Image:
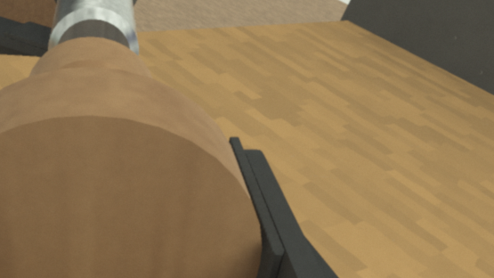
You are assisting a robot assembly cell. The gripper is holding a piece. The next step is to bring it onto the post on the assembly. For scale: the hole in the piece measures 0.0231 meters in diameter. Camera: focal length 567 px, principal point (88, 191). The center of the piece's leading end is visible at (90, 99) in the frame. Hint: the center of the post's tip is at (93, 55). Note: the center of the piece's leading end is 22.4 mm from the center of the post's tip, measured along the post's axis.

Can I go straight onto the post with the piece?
Yes. It's lined up and straight, so push it straight on.

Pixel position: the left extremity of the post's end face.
(55, 54)

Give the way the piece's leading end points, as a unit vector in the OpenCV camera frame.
[0.01, -0.59, 0.81]

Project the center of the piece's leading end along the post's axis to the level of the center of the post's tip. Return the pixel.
(92, 55)

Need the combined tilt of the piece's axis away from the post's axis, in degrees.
0.6°
